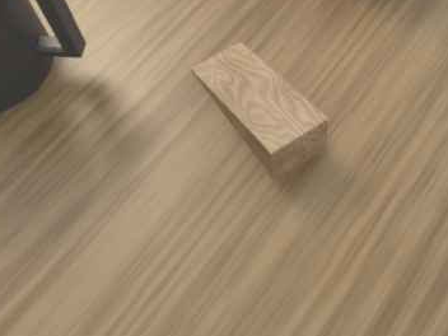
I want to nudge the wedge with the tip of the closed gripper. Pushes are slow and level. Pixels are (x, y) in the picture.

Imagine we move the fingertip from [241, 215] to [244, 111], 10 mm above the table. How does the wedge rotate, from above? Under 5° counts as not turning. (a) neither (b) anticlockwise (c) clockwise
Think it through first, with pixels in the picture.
In the picture, it goes mostly up.
The center of mass is at [267, 113].
The push's line passes left of the center of mass.
Pushing up, left of the center of mass, turns it clockwise.
Answer: c
